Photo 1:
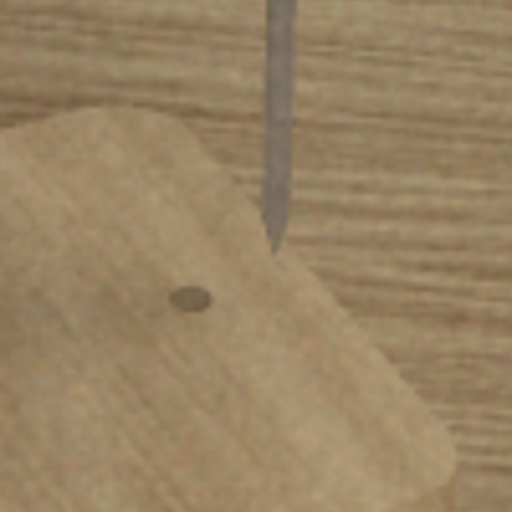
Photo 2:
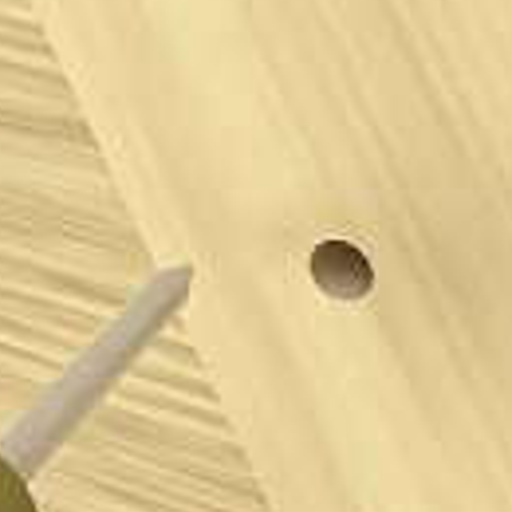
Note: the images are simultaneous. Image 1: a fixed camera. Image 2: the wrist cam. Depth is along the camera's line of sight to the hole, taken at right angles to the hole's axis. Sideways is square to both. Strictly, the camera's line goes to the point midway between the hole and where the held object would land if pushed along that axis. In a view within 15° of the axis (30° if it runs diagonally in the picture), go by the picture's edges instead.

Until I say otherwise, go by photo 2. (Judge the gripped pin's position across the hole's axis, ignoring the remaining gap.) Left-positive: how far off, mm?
9.2 mm
